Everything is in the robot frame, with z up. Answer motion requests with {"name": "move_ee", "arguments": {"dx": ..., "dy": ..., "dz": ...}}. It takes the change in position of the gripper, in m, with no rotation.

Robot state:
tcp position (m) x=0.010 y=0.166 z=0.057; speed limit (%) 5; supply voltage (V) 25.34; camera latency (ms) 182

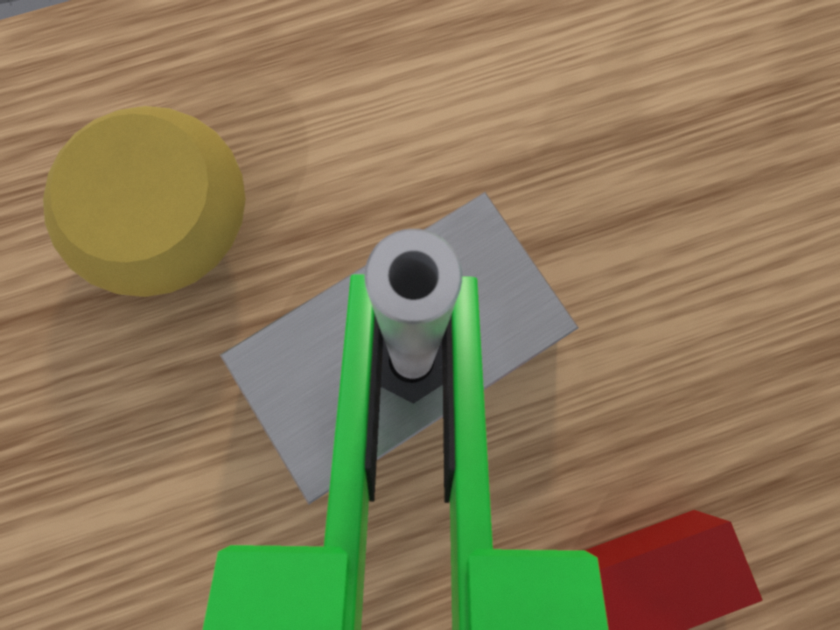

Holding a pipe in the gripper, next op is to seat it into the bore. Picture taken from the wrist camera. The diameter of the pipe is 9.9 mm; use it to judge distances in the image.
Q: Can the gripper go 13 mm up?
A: {"name": "move_ee", "arguments": {"dx": 0.000, "dy": 0.000, "dz": 0.013}}
